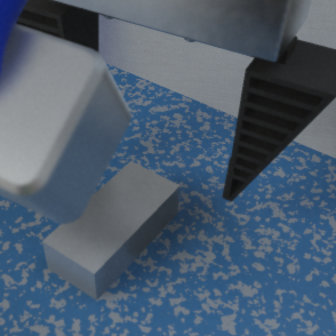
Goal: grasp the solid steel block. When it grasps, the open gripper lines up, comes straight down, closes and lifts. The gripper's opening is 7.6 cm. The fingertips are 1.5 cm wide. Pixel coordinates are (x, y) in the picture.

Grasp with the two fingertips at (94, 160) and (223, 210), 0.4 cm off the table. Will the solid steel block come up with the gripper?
No
